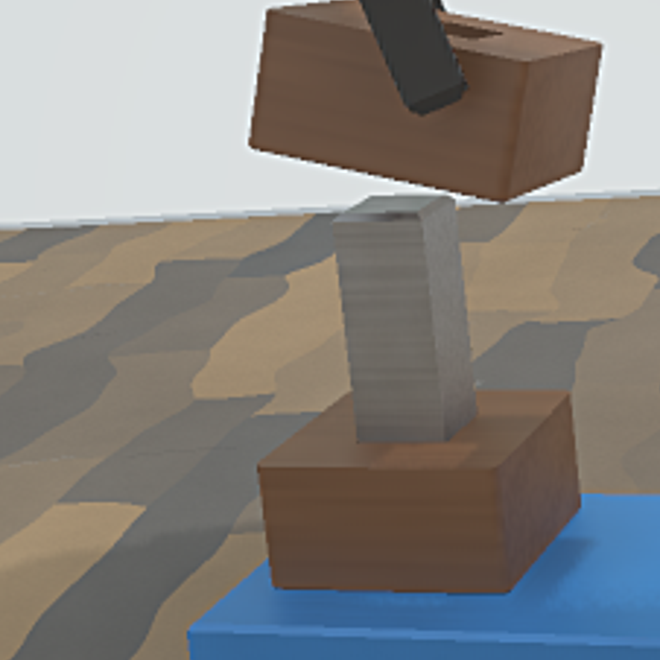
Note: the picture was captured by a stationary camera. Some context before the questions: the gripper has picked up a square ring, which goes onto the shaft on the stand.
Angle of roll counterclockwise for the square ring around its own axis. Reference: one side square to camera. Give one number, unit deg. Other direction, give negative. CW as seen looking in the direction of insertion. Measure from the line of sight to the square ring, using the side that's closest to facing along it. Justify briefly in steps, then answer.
Across its lower end, its midline runs from (298, 133) to (546, 187)
Square to the camera, that would run from (287, 139) to (553, 180)
So it's rolled about 19° clockwise
Final answer: -19
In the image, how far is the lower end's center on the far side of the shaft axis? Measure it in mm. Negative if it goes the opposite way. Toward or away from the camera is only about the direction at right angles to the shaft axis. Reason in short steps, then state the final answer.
Lower end at (420, 160), shaft at (393, 203)
Gap along the axis ≈ 7.7 mm
Pushed straight on, it lands at (427, 222)
Its miss has a component of 22.1 px to the near side
Scale that way ≈ 1.64 px/mm
Offset = 22.1 / 1.64 = 13.5 mm
Final answer: -13.5
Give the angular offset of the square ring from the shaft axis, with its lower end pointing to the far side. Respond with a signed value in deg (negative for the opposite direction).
0
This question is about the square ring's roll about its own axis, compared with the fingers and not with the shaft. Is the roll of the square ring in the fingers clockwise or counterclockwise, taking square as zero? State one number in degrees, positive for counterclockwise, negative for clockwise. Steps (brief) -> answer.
Across its lower end, its midline runs from (298, 133) to (546, 187)
Square in the fingers, that would run from (287, 140) to (552, 179)
So it's rolled about 22° clockwise
Final answer: -22
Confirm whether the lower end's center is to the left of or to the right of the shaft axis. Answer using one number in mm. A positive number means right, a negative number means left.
+3.9
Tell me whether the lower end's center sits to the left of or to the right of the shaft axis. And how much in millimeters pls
Right, 3.9 mm
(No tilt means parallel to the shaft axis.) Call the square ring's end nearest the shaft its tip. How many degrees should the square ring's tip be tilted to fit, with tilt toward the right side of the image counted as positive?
15°
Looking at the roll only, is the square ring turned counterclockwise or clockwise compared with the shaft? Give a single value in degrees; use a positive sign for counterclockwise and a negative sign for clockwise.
0
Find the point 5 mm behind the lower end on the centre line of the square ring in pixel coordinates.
(427, 119)
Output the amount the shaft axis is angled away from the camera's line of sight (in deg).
79 deg
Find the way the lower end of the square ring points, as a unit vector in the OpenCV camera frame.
[-0.16, 0.97, 0.18]
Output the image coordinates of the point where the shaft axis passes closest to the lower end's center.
(386, 144)
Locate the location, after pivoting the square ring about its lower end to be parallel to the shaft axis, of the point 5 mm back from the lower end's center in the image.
(416, 119)
